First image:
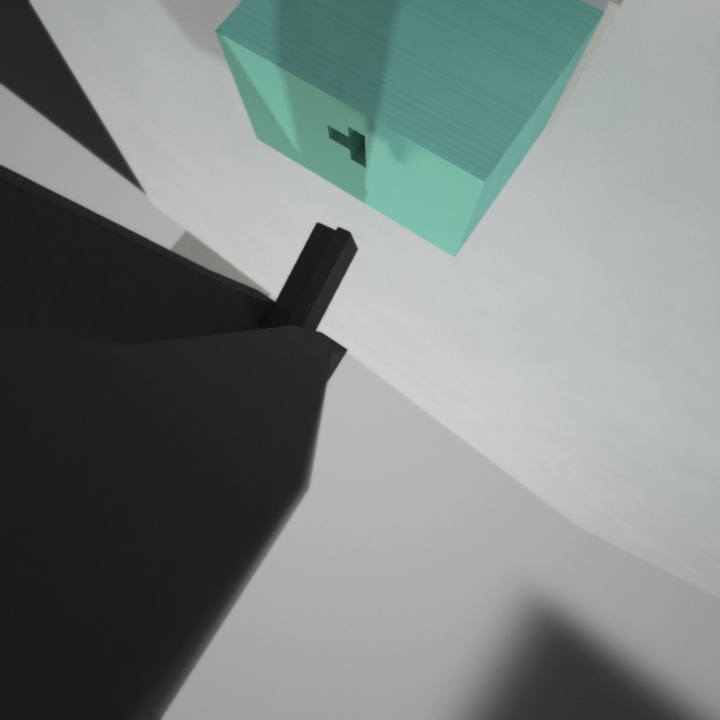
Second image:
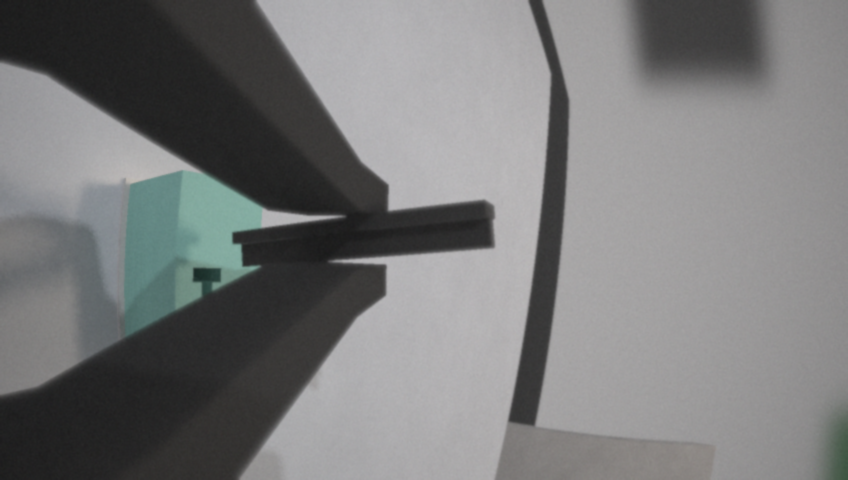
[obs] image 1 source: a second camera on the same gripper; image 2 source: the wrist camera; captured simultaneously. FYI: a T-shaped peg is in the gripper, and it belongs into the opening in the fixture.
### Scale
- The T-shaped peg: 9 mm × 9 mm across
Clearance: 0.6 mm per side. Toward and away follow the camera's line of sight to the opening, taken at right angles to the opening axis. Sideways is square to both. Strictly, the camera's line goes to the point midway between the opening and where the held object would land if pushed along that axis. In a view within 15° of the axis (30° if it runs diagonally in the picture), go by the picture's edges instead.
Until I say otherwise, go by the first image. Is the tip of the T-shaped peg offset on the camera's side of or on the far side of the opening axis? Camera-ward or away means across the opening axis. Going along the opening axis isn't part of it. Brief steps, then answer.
The first image: tip at [336, 232], opening at [346, 142]
The second image: tip at [243, 249], opening at [207, 284]
Let g be the gap along the axis, d the offset away from the first image's camera, and s the offset to the right in the first image
s ≈ 10.0 mm
In the first image it looks 14.2 mm out along the axis: 0.87 g + 0.49 d - 0.03 s = 14.2
In the second image it looks 8.0 mm out along the axis: 0.52 g + 0.83 d + 0.22 s = 8.0
Solving: g = 19.7 mm, d = -5.3 mm
Final answer: camera's side
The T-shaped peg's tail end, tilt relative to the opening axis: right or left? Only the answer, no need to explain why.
right
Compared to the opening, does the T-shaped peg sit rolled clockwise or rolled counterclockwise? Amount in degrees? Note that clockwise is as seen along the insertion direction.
2 degrees counterclockwise
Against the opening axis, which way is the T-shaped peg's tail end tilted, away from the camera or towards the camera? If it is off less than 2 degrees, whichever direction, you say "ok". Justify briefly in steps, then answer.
Tip at [336, 232]
20 mm back along its center line: [293, 315]
If it were straight, that would be at [280, 305]
The difference has a component of 1.4 px away from the camera
At about 0.76 px/mm, that's 1.4 / 0.76 = 1.8 mm
Its tail end leans asin(1.8 / 20) = 5° that way, so its tip points towards the camera
Final answer: away
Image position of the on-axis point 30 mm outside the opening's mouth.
[266, 244]
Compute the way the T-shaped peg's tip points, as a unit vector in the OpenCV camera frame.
[0.46, -0.89, 0.01]
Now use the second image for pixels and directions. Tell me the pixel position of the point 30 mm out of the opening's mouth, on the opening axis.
[268, 297]
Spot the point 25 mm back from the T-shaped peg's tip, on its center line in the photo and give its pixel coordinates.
[320, 241]
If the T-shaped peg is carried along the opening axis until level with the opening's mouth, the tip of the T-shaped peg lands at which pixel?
[207, 247]
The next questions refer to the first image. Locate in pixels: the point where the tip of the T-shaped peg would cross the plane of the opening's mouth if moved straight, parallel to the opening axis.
[388, 164]
